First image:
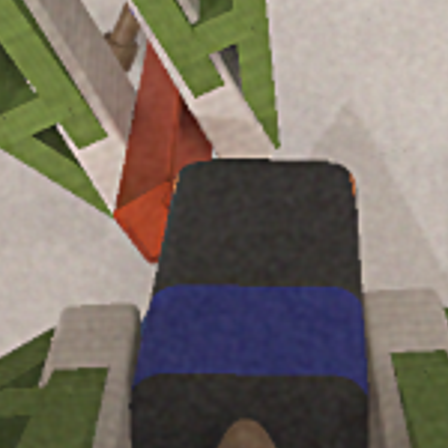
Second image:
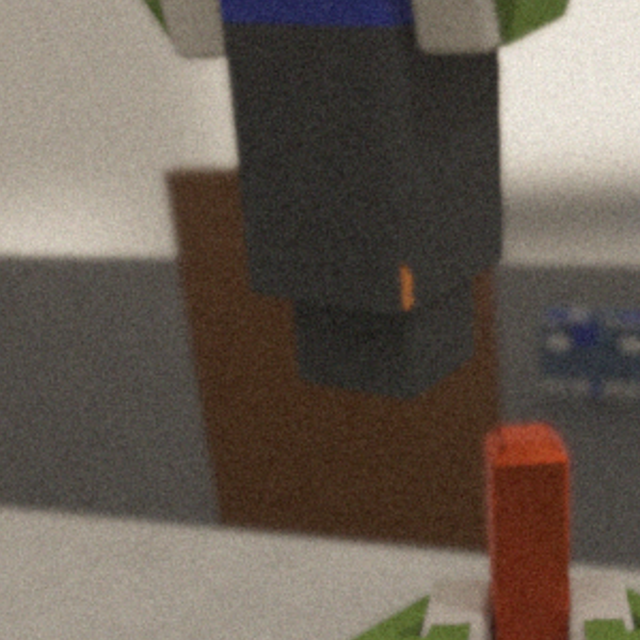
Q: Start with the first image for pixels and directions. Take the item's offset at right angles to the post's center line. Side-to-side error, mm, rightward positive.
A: 9.3 mm
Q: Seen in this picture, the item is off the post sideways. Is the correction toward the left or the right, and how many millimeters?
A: Toward the left, 9.3 mm
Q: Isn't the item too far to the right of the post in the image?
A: Yes
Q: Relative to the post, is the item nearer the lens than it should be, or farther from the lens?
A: Nearer
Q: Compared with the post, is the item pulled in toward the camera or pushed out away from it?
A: Pulled in
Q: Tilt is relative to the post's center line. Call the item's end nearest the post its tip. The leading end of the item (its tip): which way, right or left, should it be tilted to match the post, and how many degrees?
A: Left, 2°
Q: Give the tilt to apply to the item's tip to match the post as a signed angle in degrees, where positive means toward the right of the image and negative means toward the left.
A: -2°
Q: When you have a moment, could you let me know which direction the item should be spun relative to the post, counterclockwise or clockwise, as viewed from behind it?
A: Counterclockwise
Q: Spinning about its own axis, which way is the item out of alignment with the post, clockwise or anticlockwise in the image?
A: It's out clockwise.
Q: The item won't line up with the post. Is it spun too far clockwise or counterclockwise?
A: It's spun 33° too far clockwise.
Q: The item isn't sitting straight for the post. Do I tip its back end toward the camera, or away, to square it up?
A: Away
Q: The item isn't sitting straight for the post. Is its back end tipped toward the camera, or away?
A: Toward
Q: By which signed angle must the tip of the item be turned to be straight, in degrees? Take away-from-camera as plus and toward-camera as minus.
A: -2°
